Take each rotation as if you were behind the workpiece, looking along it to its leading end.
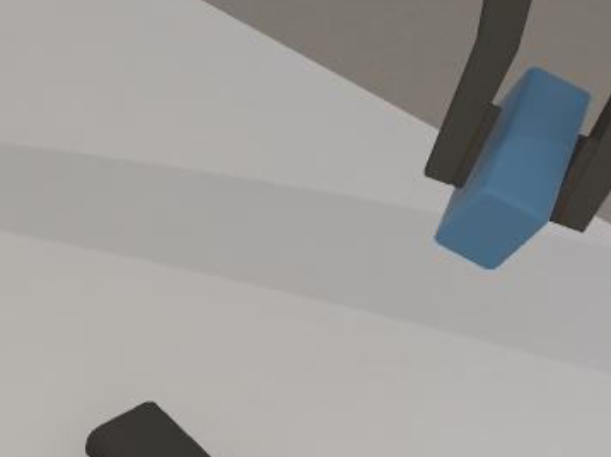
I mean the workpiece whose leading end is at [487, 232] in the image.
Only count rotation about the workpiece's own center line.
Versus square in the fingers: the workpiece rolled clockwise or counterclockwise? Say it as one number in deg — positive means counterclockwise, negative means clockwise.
10
